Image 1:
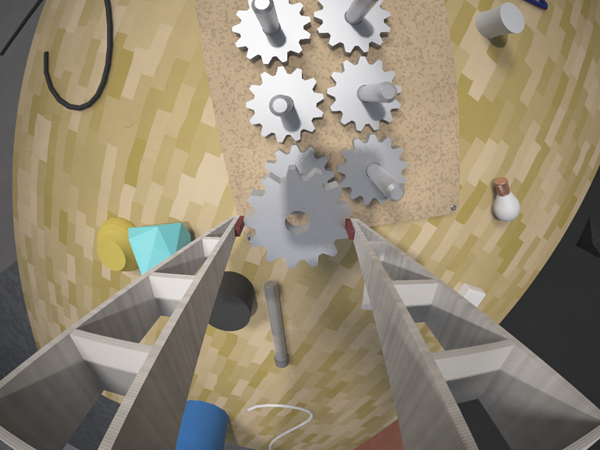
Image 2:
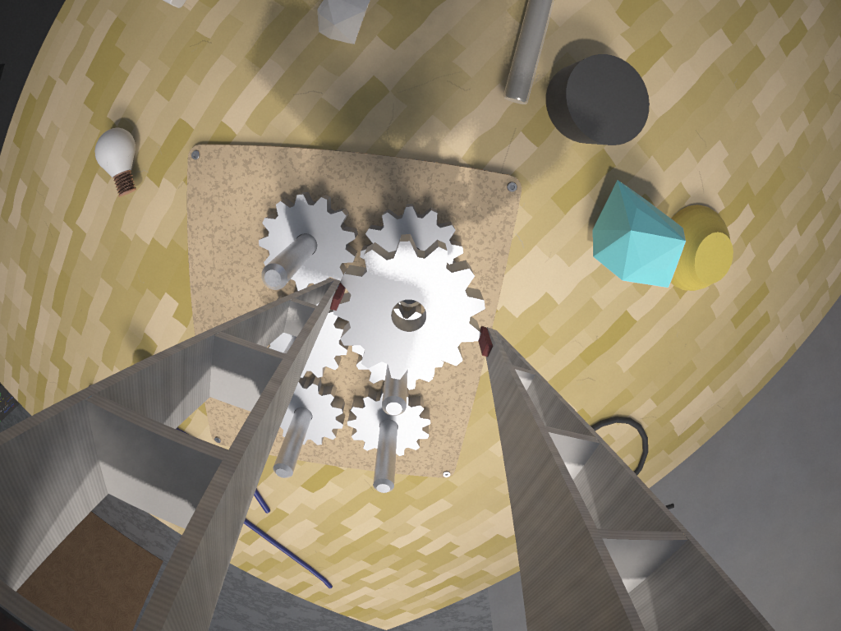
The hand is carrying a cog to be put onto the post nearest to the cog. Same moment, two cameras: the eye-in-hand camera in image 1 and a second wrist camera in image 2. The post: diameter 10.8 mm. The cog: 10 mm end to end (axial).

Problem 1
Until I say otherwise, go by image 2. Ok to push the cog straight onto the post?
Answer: Yes. It's lined up and straight, so slide it straight on.
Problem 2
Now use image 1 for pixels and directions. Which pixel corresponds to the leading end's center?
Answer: (297,214)
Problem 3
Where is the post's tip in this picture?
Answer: (297,207)
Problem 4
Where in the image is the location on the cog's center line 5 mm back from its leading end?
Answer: (297,218)
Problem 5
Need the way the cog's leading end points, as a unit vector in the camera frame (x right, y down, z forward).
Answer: [-0.01, -0.40, 0.92]
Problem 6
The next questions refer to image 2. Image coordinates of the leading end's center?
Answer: (409,304)
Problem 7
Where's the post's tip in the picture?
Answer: (409,295)
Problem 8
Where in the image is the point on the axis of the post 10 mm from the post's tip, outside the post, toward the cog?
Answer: (409,306)
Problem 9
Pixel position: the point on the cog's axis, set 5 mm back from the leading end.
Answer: (409,310)
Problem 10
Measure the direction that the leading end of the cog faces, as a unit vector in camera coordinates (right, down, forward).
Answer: [0.00, -0.41, 0.91]
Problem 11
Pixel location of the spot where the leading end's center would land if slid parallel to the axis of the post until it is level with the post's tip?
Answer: (410,295)
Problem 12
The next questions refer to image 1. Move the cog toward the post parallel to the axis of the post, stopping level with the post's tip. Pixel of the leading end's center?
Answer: (297,208)
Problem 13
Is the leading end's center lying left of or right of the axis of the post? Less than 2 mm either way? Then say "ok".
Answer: ok
